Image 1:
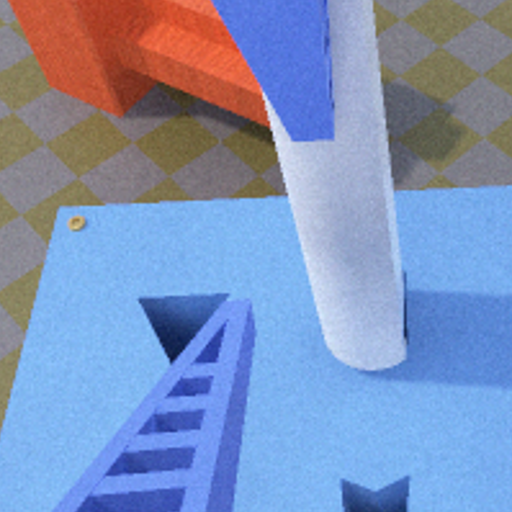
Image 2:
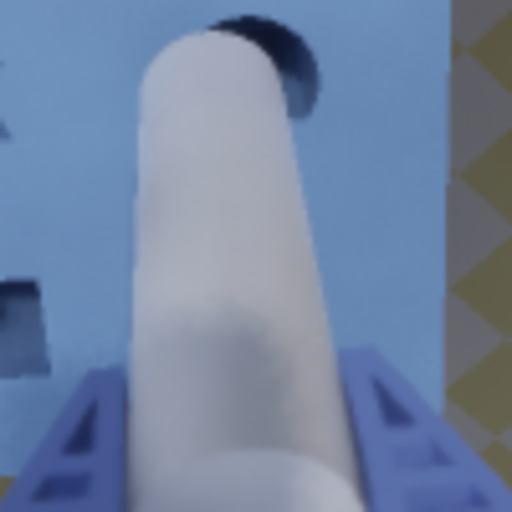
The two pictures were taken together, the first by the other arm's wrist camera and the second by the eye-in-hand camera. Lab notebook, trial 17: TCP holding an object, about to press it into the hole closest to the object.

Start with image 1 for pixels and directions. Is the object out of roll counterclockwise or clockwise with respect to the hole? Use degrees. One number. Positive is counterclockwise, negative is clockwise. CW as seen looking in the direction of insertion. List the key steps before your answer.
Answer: Across its tip, its midline runs from (334, 325) to (415, 320)
Matched to the hole, that would run from (334, 325) to (415, 320)
So it's rolled about 0°
Answer: 0

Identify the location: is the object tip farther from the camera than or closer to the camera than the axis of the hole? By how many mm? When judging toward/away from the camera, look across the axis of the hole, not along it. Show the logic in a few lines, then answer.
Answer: Image 1: tip at (374, 322), hole at (375, 309)
Image 2: tip at (211, 98), hole at (247, 84)
Let g be the gap along the axis, d the offset away from image 1's camera, and s the offset to the right in image 1
s ≈ -0.7 mm
In image 1 it looks -2.9 mm out along the axis: 0.51 g + 0.86 d = -2.9
In image 2 it looks -5.9 mm across the axis (right is positive): 1.0 d + 0.05 s = -5.9
Solving: g = 4.2 mm, d = -5.9 mm
Answer: 5.9 mm closer

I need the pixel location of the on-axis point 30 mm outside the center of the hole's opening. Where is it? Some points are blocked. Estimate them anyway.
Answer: (364, 232)

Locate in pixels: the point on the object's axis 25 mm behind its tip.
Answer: (364, 259)

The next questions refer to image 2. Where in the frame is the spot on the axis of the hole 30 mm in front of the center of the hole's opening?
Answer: (260, 168)

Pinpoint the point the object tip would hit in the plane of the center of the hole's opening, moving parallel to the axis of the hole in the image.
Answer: (210, 87)

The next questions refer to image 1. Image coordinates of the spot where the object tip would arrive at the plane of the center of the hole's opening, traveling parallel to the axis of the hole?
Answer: (376, 332)
